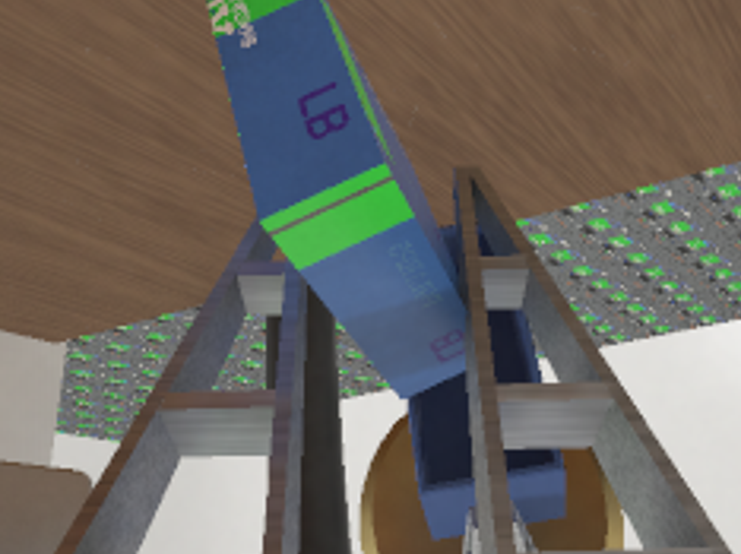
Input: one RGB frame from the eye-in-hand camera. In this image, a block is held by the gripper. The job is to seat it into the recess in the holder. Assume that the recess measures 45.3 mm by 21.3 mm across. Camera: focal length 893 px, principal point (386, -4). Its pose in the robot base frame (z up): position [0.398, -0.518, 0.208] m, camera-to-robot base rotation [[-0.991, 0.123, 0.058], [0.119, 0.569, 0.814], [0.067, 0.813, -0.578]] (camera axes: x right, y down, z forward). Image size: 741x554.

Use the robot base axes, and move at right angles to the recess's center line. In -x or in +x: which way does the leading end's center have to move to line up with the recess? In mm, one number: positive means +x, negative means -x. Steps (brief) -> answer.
Move right ≈ 7.6 mm, along [-1.00, 0.02, -0.09]
Move away from the camera ≈ -2.1 mm, along [0.09, 0.19, -0.98]
x: 7.6 × -1.0 + -2.1 × 0.09 = -7.8 mm
=> -7.8

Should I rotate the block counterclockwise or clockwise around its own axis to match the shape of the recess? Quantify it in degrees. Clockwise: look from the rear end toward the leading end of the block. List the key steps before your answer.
Across its leading end, its midline runs from (365, 288) to (447, 249)
Matched to the recess, that would run from (363, 280) to (449, 256)
So it's rolled about 11° counterclockwise
=> clockwise, 11 degrees

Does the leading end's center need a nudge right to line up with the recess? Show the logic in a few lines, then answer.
Leading end at (406, 268), recess at (465, 340)
Gap along the axis ≈ 24.4 mm
Pushed straight in, it lands at (421, 336)
Its miss has a component of 42.0 px left
Scale that way ≈ 5.53 px/mm
Offset = 42.0 / 5.53 = 7.6 mm
=> yes

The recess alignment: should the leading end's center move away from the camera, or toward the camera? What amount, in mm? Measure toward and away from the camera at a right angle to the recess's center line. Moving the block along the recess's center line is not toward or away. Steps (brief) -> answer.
Leading end at (406, 268), recess at (465, 340)
Gap along the axis ≈ 24.4 mm
Pushed straight in, it lands at (421, 336)
Its miss has a component of 11.5 px away from the camera
Scale that way ≈ 5.36 px/mm
Offset = 11.5 / 5.36 = 2.1 mm
=> toward, 2.1 mm

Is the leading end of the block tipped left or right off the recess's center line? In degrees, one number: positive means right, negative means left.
+10

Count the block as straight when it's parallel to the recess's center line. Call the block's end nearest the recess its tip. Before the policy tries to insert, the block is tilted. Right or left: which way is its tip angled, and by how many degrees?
Right, 10 degrees

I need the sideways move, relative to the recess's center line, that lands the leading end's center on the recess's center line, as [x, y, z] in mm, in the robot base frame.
[-7.8, -0.3, 1.4]

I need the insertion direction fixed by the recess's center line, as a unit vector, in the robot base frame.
[0.00, 0.98, 0.19]

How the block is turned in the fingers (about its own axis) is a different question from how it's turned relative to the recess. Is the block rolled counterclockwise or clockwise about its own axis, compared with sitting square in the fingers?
counterclockwise

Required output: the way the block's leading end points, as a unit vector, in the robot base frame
[-0.18, 0.97, 0.17]
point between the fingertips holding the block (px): (381, 181)
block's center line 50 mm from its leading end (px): (292, 83)
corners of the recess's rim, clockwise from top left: (391, 240), (497, 221), (555, 462), (425, 485)
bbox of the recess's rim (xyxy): [391, 221, 555, 485]
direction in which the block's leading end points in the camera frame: [0.30, 0.67, 0.68]
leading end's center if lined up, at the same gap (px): (454, 271)
